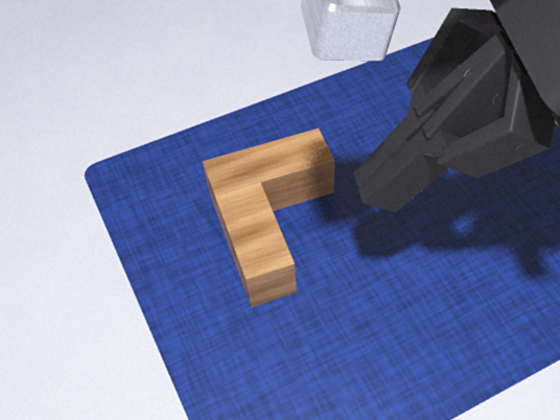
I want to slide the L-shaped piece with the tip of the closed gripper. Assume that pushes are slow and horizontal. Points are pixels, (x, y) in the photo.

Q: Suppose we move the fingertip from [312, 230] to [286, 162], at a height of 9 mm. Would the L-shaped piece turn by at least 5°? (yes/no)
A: yes
